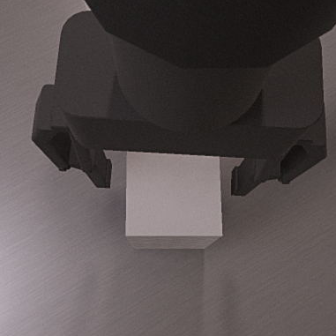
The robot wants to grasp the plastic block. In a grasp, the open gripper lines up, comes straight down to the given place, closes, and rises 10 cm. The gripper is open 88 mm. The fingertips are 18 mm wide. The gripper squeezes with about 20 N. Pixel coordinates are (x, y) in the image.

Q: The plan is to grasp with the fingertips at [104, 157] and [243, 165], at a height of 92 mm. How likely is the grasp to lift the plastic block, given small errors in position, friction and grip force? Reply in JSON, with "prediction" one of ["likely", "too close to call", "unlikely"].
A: {"prediction": "too close to call"}
